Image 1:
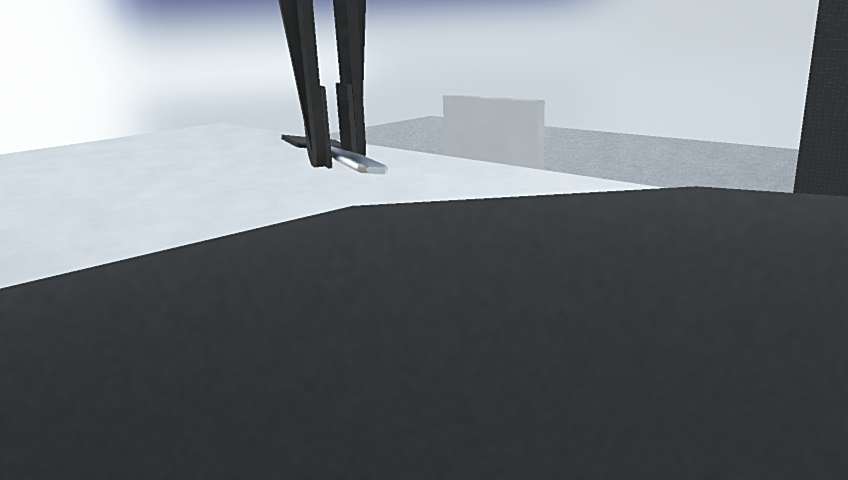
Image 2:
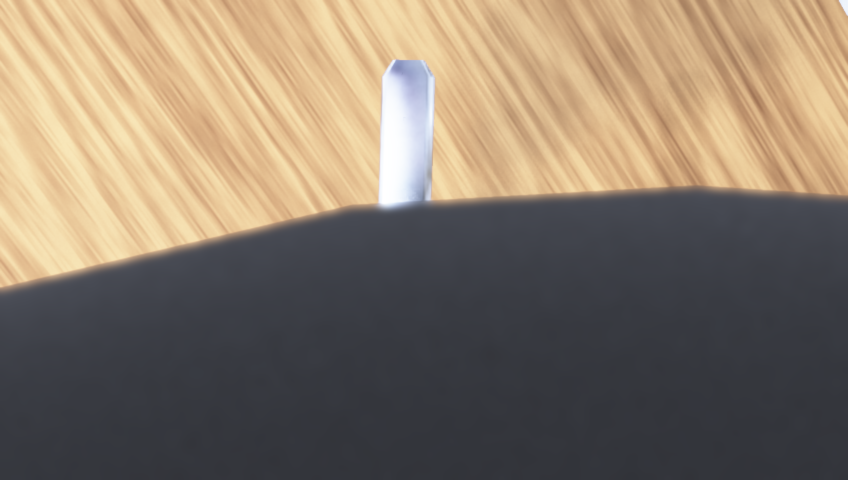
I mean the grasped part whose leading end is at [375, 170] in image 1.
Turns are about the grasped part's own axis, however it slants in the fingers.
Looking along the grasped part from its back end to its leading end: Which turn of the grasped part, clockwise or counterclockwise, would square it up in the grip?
Clockwise

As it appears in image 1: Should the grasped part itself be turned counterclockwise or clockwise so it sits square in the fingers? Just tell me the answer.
Counterclockwise
